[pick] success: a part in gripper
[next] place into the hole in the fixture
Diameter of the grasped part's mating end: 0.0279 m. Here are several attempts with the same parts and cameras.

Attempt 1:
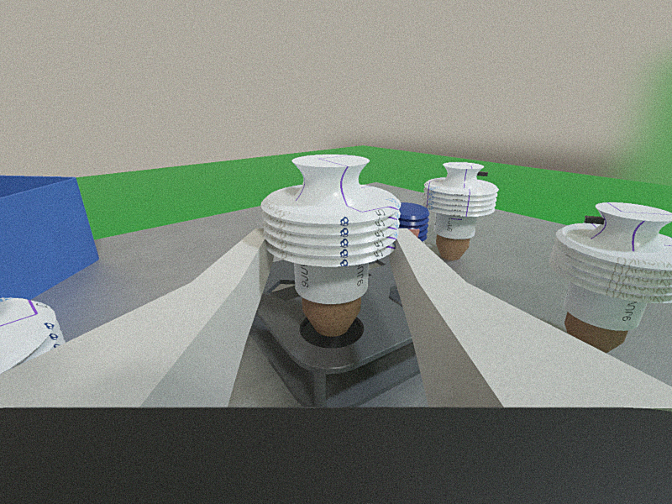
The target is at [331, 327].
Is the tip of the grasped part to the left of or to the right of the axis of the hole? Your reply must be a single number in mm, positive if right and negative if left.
0.0
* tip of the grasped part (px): [331, 326]
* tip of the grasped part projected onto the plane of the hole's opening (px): [331, 327]

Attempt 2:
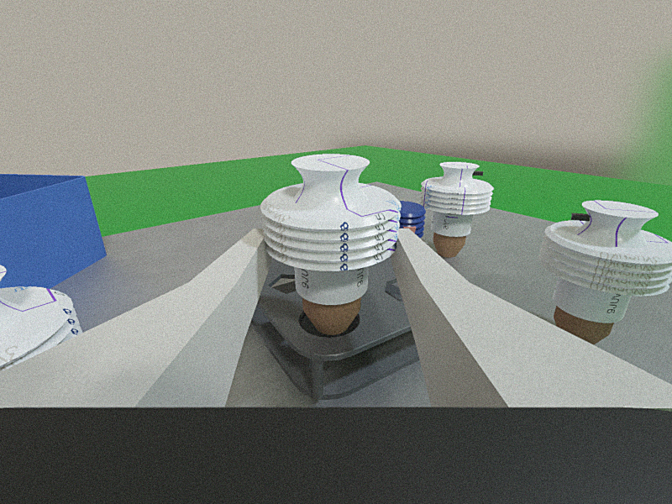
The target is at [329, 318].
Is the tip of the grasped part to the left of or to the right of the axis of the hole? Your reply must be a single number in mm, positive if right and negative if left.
1.2
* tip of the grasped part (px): [331, 324]
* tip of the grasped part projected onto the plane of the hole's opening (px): [331, 327]

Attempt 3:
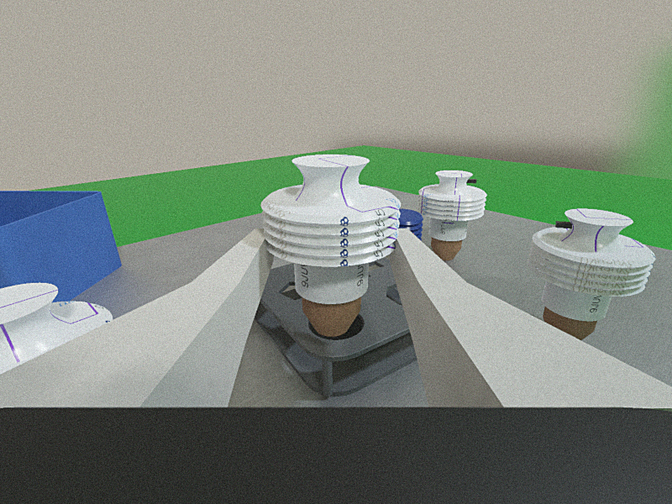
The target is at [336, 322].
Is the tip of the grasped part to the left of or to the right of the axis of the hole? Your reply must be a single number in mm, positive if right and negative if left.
-2.4
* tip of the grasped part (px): [331, 326]
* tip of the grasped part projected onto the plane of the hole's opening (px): [332, 349]
